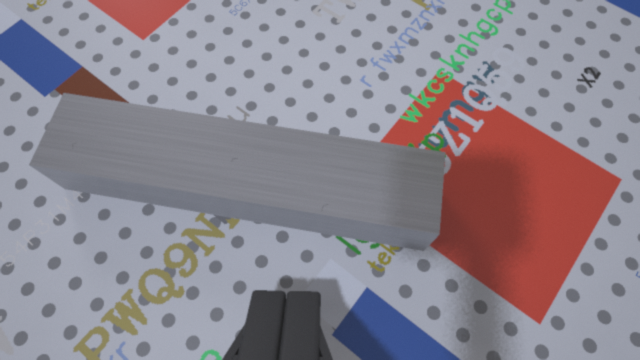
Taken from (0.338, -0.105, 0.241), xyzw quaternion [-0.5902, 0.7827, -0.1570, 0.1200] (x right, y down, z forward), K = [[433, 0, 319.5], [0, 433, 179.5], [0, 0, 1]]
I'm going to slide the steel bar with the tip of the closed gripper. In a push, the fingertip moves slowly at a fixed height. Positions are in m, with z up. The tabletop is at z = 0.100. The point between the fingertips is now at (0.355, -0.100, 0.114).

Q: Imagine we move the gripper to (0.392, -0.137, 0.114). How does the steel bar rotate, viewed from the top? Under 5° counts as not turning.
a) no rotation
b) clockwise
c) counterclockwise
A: c
